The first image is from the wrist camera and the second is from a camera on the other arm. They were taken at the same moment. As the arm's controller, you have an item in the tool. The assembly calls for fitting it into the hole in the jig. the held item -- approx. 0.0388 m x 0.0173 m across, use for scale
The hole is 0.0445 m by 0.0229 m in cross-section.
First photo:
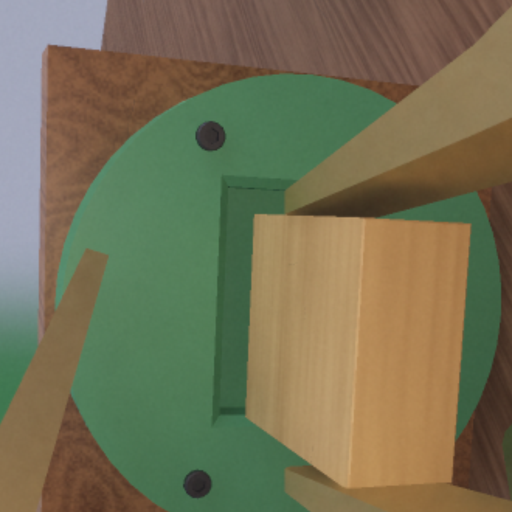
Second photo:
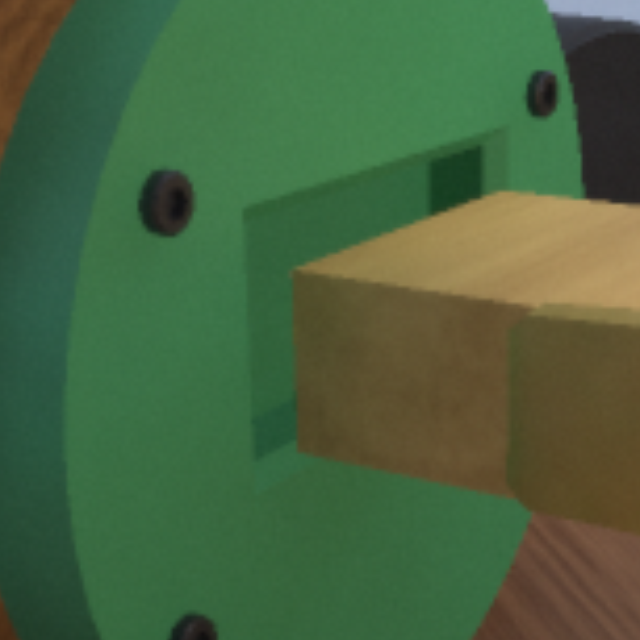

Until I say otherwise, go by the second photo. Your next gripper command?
It's lined up and straight, so push it straight in.
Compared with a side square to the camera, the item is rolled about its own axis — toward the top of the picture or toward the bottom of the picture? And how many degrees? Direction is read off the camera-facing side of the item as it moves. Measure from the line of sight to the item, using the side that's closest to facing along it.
down, 19°
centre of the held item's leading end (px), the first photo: (291, 317)
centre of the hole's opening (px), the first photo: (282, 304)
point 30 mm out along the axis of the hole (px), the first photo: (344, 323)
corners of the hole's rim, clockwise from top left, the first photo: (231, 186), (343, 193), (330, 414), (222, 417)
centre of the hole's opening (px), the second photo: (393, 292)
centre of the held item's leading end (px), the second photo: (405, 310)
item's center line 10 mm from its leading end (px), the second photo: (494, 324)
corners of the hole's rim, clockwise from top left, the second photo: (257, 225), (499, 145), (498, 344), (267, 467)
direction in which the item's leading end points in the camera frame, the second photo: [-0.86, -0.15, 0.49]
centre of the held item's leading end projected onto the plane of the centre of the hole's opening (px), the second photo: (382, 306)
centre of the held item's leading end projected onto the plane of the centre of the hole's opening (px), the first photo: (287, 315)
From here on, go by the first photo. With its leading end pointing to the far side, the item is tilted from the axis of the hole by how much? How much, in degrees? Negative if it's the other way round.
0
